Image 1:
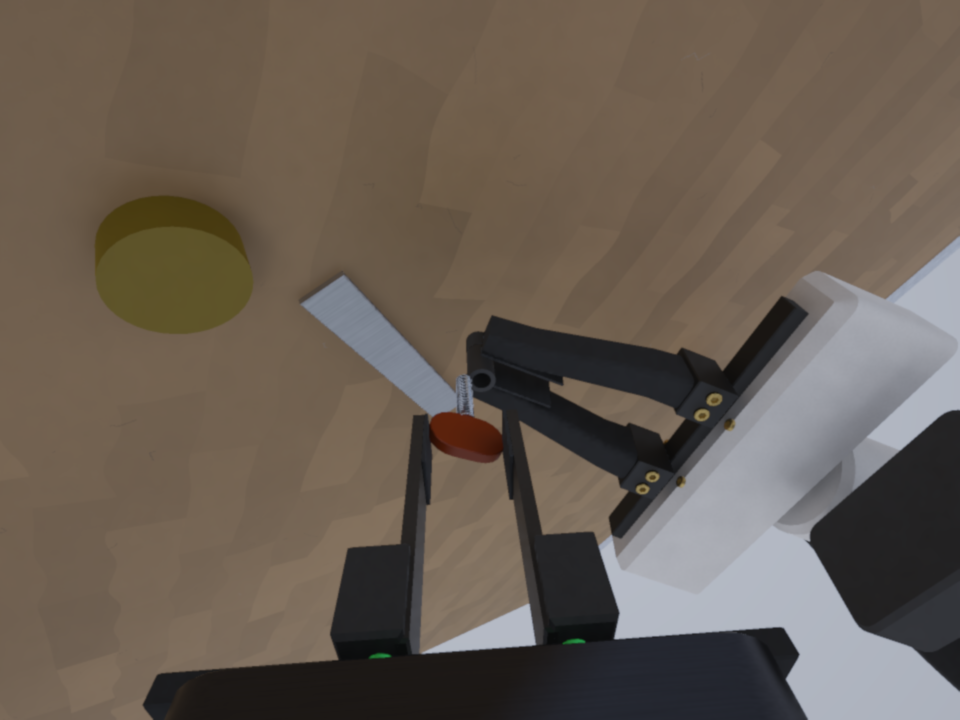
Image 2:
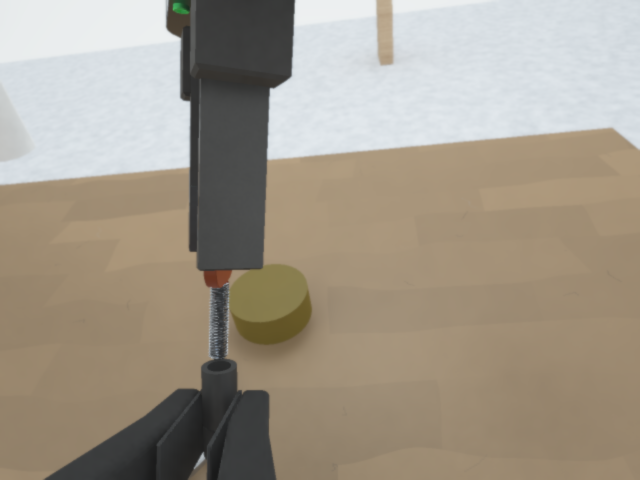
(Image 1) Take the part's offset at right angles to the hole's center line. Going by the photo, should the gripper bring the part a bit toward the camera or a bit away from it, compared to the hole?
A bit away from the camera, 1 mm.
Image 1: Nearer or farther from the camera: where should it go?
farther
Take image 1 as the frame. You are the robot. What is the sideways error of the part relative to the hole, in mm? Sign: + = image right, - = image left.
-7 mm
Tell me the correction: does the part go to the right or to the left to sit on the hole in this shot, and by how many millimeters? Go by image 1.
To the right, 7 millimeters
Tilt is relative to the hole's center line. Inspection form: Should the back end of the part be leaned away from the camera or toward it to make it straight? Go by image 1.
The back end should be leaned 2° away from the camera.
